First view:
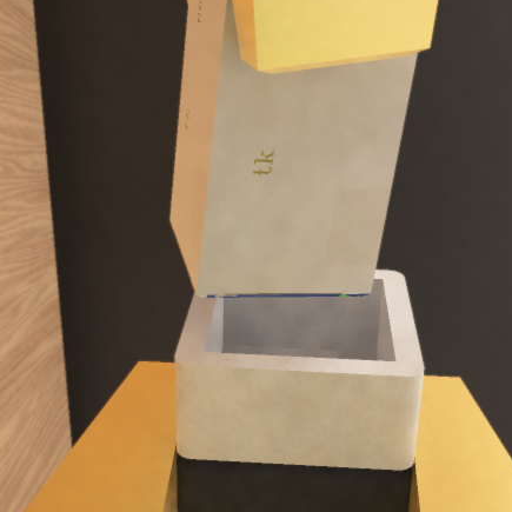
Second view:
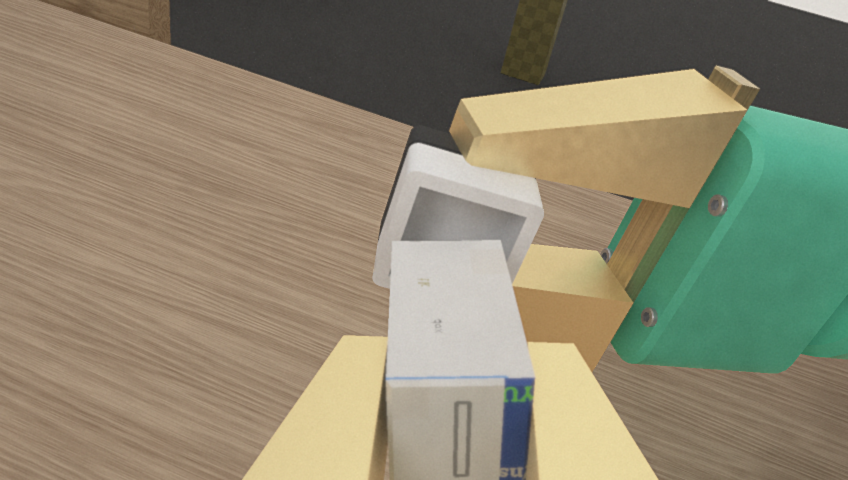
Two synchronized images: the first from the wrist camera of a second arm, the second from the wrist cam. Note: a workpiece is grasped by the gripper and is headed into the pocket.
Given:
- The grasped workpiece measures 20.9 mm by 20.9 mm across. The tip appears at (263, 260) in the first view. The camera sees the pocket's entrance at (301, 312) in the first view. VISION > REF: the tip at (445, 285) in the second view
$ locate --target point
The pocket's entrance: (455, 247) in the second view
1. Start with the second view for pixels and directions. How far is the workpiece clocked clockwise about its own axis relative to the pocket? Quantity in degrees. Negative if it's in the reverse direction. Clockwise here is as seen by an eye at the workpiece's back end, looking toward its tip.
-18

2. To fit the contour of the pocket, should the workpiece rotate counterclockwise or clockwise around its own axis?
Clockwise

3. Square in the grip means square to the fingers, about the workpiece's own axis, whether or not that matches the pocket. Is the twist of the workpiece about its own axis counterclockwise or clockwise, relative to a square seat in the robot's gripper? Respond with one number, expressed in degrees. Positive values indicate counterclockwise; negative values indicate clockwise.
0

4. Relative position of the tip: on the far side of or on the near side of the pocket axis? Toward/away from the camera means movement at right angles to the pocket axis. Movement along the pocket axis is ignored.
Far side

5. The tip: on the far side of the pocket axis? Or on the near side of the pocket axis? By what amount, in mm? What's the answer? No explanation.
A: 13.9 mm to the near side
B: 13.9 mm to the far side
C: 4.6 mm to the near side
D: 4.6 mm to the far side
D

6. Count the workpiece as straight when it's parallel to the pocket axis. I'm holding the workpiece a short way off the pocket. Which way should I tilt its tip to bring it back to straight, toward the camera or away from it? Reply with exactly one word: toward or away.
toward

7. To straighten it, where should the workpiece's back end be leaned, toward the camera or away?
It should be leaned away from the camera.

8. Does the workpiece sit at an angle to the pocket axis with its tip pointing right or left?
Left

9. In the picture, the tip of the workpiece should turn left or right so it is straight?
right

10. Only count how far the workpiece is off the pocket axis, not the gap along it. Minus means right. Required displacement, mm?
-2.1 mm

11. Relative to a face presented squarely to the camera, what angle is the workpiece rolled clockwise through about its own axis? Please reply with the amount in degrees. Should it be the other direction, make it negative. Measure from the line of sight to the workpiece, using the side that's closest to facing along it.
5
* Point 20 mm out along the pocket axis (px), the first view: (308, 162)
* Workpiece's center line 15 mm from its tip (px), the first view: (279, 146)
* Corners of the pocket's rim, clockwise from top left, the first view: (223, 271), (382, 279), (396, 361), (202, 351)
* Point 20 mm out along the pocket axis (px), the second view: (456, 307)
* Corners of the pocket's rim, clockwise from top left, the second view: (419, 186), (526, 217), (488, 302), (388, 275)
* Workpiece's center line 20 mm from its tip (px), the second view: (451, 343)
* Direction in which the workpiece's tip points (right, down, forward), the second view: [-0.02, -0.45, 0.89]
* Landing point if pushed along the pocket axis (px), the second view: (445, 266)
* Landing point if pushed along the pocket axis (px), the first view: (262, 308)

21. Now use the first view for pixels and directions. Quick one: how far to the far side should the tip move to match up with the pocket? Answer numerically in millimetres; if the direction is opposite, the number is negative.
-0.6

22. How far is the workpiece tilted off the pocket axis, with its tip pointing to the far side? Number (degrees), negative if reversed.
1

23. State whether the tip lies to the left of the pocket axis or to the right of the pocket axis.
Left

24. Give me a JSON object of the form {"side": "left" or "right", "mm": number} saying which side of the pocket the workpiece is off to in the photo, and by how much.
{"side": "left", "mm": 5.0}
